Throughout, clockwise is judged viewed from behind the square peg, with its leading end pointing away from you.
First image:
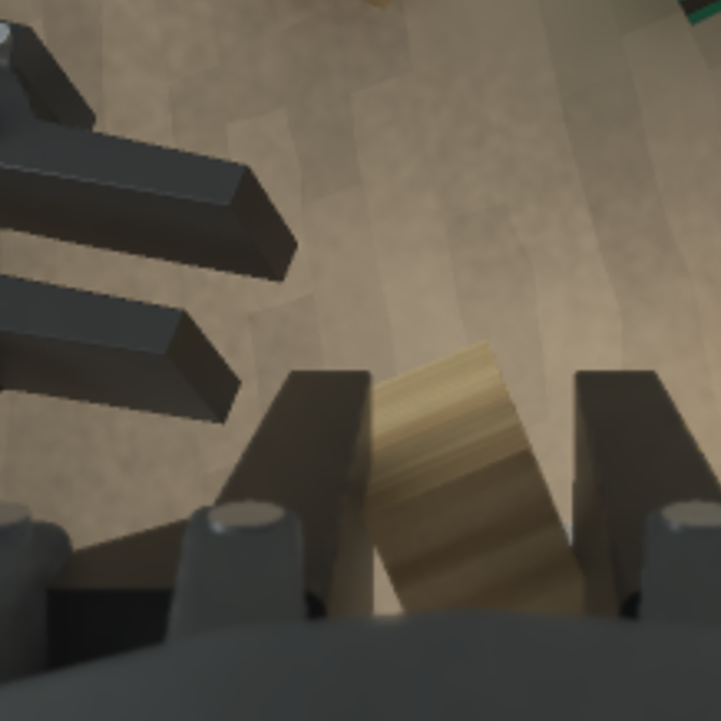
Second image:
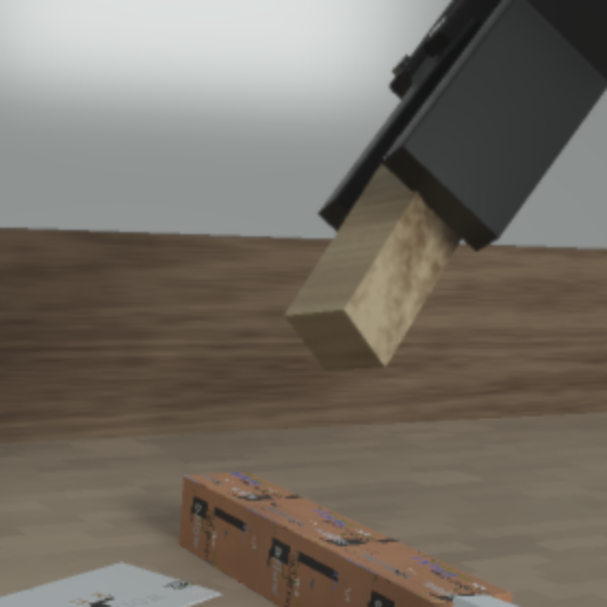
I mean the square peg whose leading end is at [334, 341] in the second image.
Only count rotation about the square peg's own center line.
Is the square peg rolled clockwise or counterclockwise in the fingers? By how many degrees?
Counterclockwise, 22 degrees
